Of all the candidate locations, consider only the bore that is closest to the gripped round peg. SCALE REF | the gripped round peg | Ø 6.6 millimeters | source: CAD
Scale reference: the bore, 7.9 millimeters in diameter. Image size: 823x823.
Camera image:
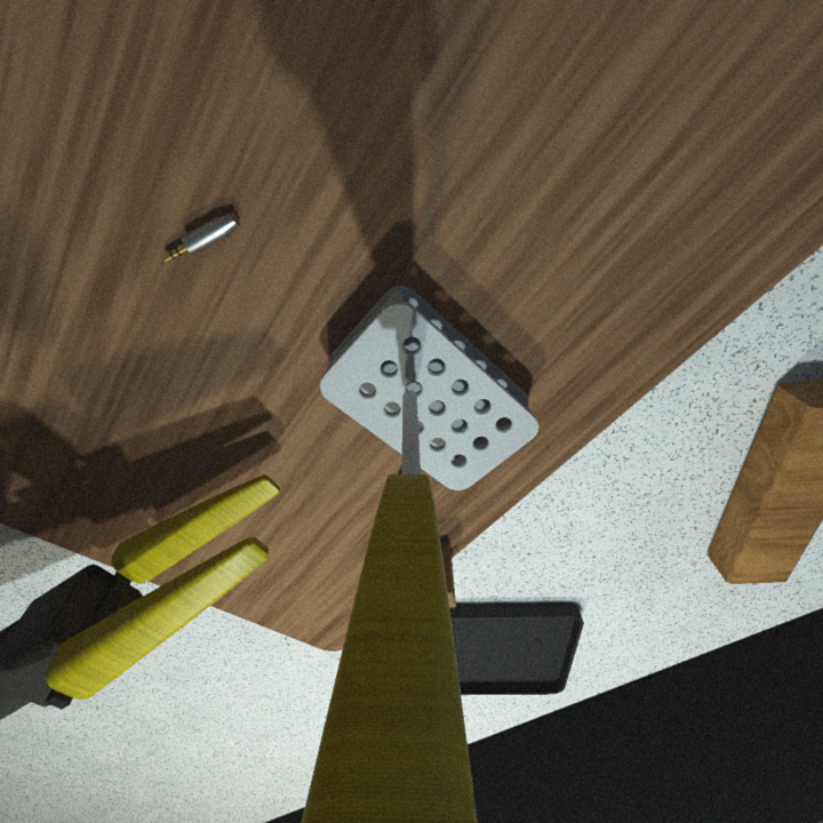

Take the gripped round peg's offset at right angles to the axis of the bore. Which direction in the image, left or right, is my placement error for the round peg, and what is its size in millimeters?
Left, 2 mm

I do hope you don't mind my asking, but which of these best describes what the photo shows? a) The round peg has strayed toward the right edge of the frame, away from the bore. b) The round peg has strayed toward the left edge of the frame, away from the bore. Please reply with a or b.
b

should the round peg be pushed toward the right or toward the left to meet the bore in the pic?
toward the right
